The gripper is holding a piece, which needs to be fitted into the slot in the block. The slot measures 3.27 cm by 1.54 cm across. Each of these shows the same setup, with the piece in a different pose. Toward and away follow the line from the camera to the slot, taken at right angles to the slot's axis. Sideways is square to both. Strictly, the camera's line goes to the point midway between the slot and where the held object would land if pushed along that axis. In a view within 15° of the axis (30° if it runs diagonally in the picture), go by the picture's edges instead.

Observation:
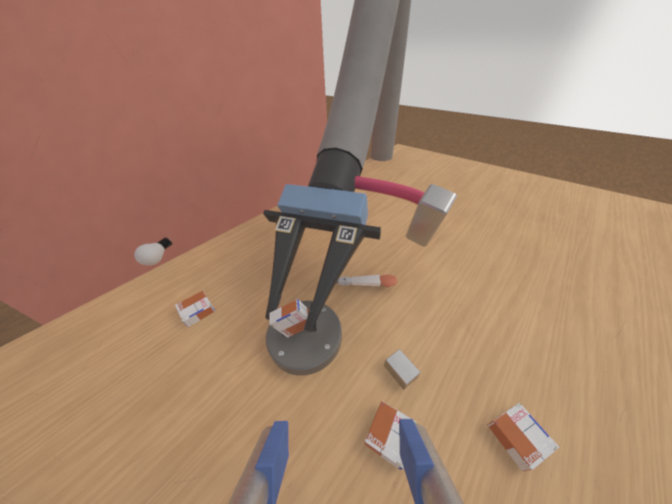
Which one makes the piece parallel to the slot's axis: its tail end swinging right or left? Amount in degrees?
Right, 23.2 deg
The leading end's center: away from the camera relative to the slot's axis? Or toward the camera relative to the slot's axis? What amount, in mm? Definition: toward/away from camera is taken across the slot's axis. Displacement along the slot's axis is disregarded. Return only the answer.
Toward, 5 mm
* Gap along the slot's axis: 9 mm

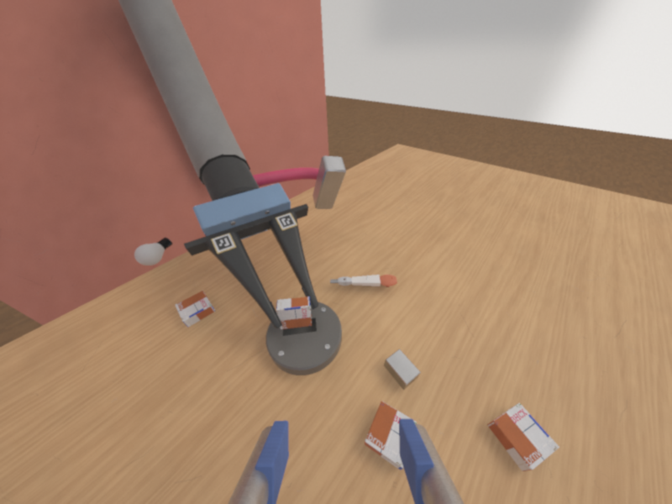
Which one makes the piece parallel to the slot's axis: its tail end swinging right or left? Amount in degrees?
Left, 4.1 deg
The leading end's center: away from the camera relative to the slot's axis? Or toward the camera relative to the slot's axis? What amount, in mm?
Away, 3 mm
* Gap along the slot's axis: 4 mm

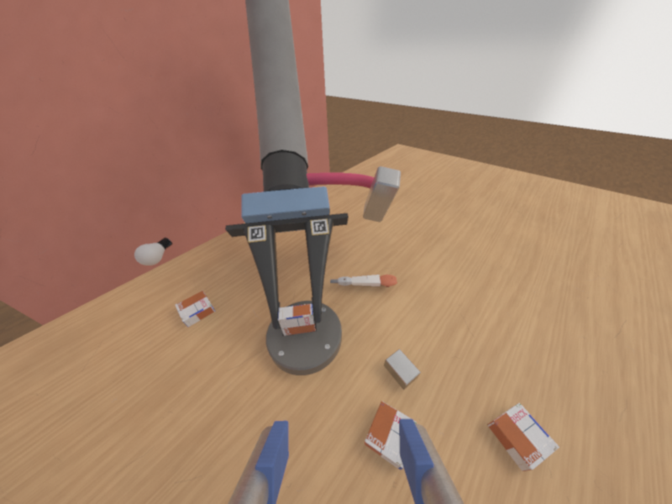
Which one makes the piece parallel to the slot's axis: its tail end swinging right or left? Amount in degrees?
0.0 deg
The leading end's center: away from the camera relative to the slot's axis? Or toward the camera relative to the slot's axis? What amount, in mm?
Toward, 3 mm
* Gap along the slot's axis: 3 mm

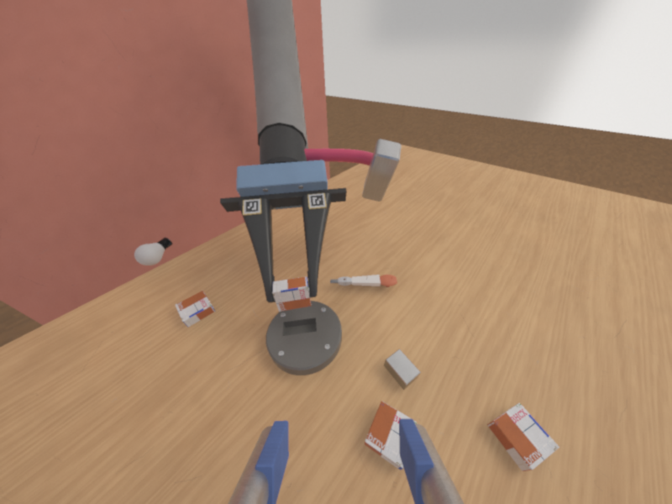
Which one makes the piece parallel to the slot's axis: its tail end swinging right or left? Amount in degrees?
0.0 deg
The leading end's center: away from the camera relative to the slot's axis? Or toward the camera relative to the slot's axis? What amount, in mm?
Away, 9 mm
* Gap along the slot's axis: 26 mm

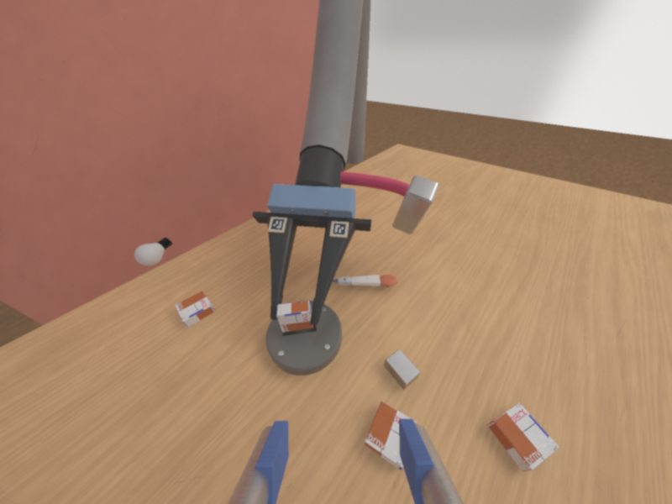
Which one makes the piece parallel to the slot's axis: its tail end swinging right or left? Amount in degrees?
0.0 deg
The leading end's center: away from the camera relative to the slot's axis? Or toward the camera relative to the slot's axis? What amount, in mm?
Away, 1 mm
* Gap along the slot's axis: 3 mm
